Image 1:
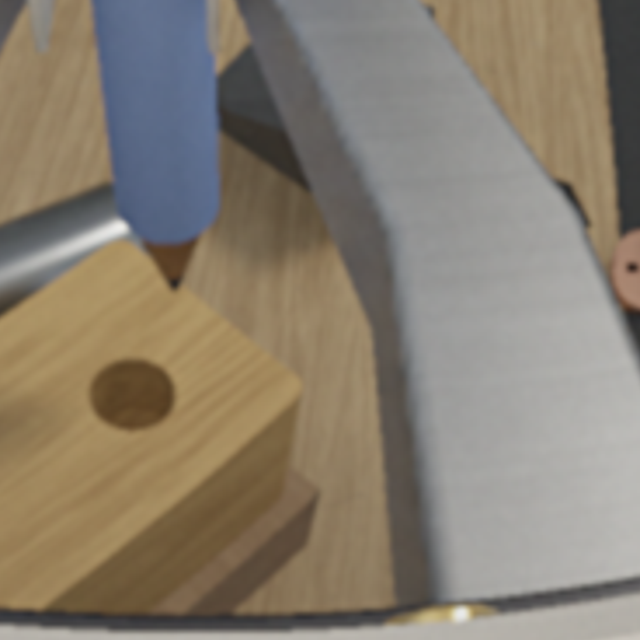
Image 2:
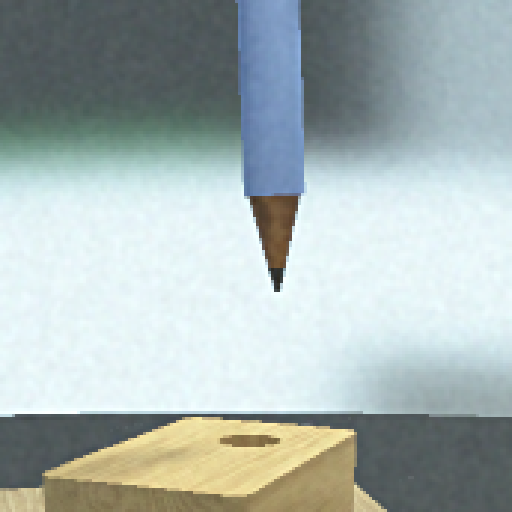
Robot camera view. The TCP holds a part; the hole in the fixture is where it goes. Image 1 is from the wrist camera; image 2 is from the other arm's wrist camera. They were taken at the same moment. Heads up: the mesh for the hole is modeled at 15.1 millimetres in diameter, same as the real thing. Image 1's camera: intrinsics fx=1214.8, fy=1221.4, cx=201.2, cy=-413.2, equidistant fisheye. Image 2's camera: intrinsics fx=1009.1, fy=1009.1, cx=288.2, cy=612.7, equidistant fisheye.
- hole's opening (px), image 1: (132, 394)
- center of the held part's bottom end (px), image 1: (174, 288)
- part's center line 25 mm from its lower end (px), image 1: (166, 193)
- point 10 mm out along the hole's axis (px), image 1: (130, 368)
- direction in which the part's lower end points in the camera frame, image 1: [0.03, 0.91, 0.42]
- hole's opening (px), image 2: (249, 440)
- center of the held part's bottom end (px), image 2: (277, 291)
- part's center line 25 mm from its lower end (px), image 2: (273, 186)
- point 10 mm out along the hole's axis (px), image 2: (249, 399)
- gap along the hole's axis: 35.8 mm
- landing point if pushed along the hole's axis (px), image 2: (276, 437)
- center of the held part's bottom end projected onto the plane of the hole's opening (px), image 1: (174, 392)
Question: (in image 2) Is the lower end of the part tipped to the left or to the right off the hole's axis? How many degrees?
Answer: 2° right
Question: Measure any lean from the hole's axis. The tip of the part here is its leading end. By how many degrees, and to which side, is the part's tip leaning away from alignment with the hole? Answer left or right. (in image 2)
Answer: 2 degrees, right
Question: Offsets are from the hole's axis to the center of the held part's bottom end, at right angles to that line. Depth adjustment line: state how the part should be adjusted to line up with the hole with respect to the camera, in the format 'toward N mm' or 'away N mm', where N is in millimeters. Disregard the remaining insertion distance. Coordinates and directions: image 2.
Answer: toward 3.2 mm
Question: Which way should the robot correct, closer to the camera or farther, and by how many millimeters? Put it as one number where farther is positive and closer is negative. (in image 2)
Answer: -3.2 mm
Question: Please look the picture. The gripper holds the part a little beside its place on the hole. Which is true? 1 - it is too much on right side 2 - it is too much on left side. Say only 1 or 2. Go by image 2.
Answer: 1
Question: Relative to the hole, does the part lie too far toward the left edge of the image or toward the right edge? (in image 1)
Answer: It lies too far toward the right edge.
